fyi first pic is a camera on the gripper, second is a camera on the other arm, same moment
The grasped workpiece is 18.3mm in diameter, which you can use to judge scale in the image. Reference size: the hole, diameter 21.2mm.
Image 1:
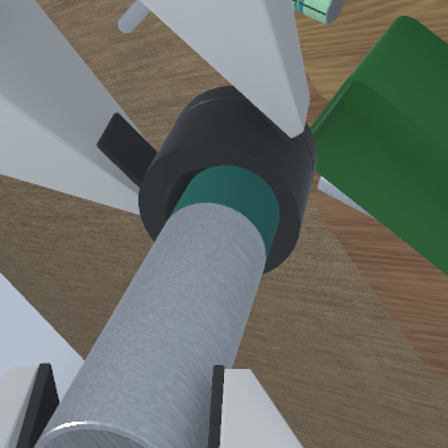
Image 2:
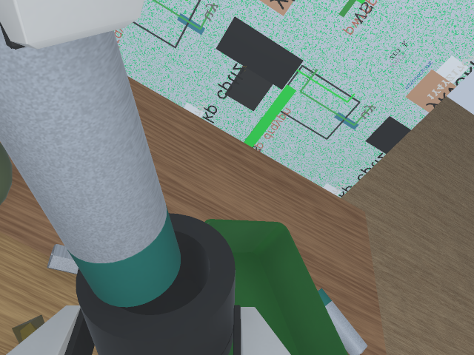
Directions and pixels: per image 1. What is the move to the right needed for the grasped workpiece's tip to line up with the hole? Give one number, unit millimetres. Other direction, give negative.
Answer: -2
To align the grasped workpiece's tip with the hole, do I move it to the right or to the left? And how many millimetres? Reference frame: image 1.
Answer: 2 mm left
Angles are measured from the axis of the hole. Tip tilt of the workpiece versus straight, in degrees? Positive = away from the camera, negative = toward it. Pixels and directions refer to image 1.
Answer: +8°
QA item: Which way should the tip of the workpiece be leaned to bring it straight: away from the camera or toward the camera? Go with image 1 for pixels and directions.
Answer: The tip should be leaned 8° toward the camera.
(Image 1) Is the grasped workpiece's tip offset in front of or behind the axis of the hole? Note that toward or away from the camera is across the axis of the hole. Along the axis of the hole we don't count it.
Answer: in front
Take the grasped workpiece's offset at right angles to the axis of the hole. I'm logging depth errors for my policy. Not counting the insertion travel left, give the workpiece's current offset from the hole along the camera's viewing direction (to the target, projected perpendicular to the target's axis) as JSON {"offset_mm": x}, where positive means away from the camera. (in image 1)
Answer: {"offset_mm": -4}
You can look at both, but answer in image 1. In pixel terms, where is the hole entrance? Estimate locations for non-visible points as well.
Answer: (218, 215)
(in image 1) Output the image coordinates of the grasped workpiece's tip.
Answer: (231, 208)
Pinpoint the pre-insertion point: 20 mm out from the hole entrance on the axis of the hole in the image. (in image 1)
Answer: (189, 286)
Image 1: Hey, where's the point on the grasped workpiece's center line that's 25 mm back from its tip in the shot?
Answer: (197, 284)
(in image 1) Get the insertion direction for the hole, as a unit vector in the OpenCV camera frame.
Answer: [0.19, -0.50, 0.84]
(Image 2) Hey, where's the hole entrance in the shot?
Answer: (157, 268)
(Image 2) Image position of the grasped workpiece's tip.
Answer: (135, 265)
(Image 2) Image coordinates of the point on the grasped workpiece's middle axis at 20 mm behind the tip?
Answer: (106, 199)
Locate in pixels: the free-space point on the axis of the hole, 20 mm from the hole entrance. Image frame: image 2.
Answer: (145, 195)
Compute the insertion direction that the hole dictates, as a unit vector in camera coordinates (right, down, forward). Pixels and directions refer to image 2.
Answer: [-0.02, 0.76, 0.65]
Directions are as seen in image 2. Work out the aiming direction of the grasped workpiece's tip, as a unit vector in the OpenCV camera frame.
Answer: [0.08, 0.69, 0.72]
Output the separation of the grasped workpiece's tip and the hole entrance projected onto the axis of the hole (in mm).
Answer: 1
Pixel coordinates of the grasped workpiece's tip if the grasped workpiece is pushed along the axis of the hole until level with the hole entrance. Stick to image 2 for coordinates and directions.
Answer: (136, 269)
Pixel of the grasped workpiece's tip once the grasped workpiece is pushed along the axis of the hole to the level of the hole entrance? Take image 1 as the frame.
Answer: (232, 205)
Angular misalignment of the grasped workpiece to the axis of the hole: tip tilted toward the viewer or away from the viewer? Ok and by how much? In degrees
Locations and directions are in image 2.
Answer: 4° away
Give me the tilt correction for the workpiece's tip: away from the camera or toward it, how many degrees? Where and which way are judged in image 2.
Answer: Toward the camera, 4°
